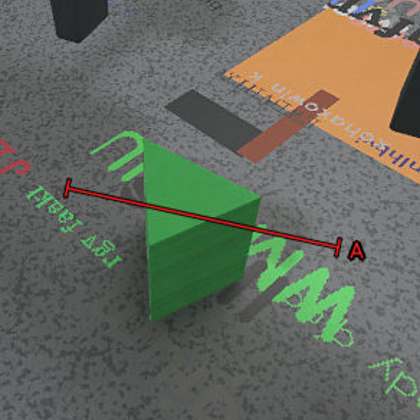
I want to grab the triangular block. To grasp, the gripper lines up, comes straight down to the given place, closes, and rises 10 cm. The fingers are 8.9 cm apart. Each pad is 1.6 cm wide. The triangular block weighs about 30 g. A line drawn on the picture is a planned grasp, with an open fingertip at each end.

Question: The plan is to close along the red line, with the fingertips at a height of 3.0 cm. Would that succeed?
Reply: Yes.
